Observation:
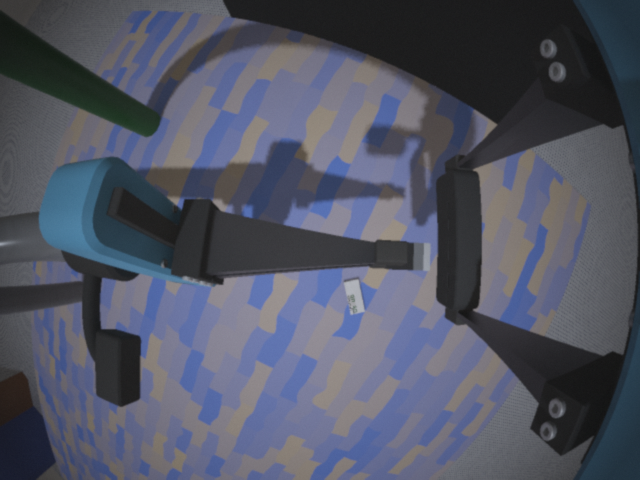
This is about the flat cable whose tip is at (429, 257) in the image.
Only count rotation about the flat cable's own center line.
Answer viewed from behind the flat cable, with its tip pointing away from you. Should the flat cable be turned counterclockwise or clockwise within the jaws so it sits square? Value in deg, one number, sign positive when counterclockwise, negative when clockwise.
9.6

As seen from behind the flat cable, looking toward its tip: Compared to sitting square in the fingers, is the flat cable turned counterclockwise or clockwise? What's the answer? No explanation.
Clockwise

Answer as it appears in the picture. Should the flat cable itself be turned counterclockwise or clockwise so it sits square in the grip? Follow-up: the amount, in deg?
9.6 degrees counterclockwise
